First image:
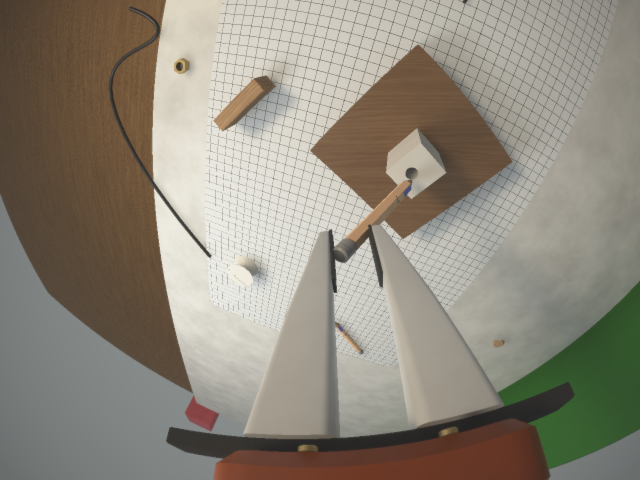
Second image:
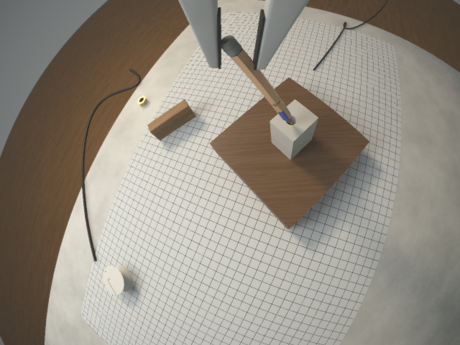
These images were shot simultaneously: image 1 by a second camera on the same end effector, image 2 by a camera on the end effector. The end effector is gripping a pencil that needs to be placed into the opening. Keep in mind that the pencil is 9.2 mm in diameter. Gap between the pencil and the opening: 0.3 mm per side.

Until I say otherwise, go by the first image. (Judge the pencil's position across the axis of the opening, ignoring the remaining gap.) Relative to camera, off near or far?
Far
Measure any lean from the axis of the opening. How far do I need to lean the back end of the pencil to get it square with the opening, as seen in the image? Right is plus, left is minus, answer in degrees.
22°
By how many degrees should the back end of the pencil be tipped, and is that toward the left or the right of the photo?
22°, toward the right.
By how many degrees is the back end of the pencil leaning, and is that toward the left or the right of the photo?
22°, toward the left.
